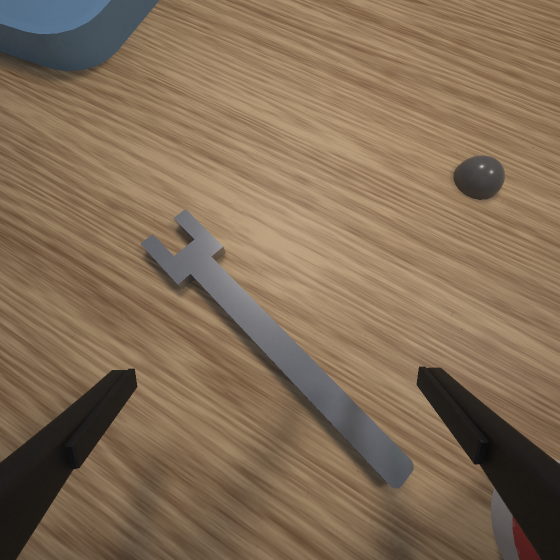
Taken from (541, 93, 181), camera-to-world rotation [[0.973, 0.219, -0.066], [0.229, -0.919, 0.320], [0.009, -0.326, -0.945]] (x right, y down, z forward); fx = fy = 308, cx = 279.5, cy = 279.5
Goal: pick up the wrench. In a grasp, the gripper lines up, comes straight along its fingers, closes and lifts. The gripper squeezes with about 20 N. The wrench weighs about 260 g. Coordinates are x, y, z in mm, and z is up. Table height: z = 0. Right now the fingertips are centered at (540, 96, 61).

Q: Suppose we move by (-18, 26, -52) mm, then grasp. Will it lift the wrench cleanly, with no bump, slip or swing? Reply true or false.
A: false

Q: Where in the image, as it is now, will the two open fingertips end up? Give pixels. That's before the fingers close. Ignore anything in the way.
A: (164, 325) and (349, 324)

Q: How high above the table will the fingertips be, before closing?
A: 9 mm
